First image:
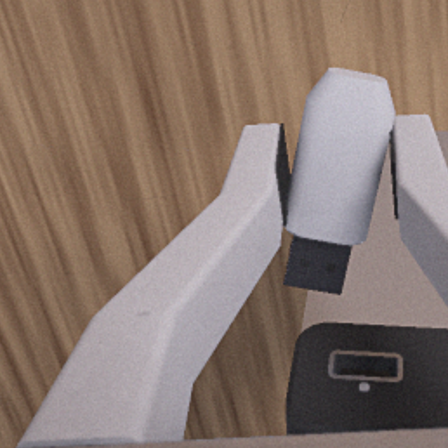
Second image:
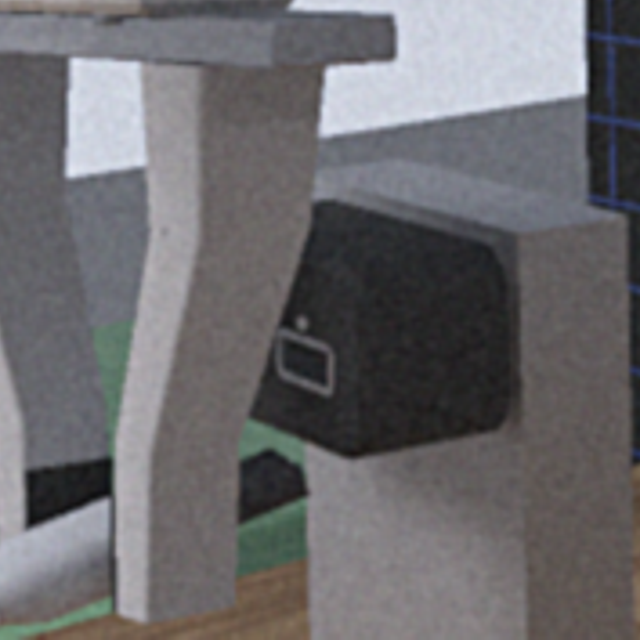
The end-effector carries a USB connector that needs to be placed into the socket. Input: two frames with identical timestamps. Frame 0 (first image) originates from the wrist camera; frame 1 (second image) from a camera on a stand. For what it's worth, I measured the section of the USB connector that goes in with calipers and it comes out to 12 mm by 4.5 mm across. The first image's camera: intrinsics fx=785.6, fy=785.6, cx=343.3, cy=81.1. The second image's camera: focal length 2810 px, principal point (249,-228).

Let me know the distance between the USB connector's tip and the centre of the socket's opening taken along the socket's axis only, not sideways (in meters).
0.0098 m
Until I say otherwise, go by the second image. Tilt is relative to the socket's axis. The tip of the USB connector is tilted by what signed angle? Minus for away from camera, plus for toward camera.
+15°
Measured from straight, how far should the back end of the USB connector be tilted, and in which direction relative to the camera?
15°, toward the camera
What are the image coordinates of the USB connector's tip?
(291,470)
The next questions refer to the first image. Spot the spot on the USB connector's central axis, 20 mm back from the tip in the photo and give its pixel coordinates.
(331,195)
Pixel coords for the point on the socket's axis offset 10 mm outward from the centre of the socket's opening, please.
(366,328)
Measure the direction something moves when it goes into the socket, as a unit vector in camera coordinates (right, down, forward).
[0.00, 0.88, 0.47]
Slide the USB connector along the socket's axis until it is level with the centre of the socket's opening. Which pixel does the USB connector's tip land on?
(313,321)
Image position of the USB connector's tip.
(312,285)
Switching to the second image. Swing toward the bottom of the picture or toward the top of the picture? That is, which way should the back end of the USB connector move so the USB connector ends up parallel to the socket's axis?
up
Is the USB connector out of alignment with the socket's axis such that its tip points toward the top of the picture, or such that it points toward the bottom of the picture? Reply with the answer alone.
up
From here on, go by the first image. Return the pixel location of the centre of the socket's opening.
(365,365)
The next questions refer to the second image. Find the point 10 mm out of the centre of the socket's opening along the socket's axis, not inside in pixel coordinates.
(244,372)
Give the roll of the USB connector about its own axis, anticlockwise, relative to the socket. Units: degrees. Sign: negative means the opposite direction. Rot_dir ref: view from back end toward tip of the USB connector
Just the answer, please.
+4
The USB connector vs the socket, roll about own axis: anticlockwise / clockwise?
anticlockwise
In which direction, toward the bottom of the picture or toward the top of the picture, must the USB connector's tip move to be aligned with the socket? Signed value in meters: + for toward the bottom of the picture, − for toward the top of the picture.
-0.0141
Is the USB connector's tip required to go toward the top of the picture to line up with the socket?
yes
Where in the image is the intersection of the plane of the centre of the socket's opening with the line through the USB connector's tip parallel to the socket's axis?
(351,458)
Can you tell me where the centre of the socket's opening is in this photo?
(304,361)
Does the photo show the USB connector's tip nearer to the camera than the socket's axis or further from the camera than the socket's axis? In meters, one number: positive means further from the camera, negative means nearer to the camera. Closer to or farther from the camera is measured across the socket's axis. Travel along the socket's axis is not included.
-0.0076
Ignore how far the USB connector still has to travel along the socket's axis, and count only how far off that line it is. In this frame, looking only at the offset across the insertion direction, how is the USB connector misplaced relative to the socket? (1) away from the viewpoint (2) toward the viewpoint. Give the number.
2
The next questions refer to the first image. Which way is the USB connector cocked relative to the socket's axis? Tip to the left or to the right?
left
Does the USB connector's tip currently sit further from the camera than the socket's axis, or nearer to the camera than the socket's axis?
further
